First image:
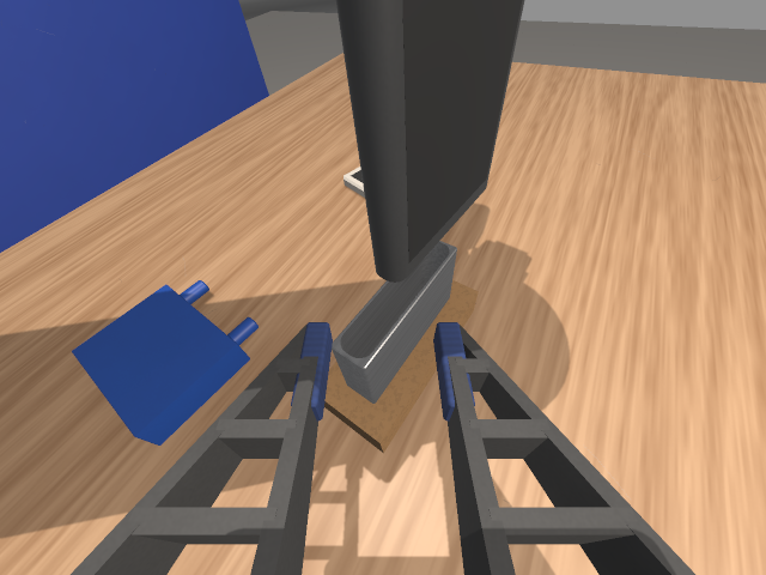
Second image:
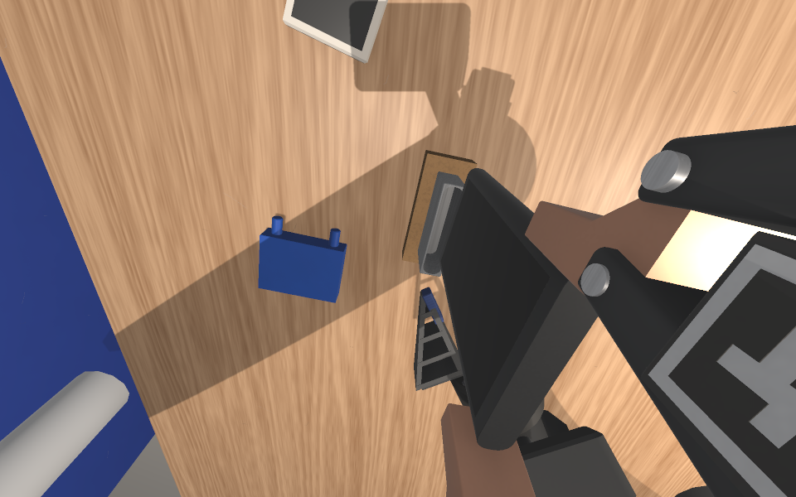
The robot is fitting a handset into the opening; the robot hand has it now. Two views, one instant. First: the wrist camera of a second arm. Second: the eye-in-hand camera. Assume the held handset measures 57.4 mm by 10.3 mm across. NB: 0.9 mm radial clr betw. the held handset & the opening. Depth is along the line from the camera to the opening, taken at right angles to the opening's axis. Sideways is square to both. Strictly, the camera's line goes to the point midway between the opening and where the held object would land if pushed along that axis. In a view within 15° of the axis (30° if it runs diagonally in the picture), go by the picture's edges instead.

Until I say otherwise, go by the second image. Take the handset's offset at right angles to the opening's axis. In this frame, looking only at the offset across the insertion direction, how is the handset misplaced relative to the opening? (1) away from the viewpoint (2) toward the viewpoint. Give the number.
2

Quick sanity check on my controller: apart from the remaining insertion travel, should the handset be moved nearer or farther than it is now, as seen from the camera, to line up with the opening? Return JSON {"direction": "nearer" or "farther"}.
{"direction": "farther"}

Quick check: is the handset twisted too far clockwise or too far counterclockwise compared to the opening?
clockwise

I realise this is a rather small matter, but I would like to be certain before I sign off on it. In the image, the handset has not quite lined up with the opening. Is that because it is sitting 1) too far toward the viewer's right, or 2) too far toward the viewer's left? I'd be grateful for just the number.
1
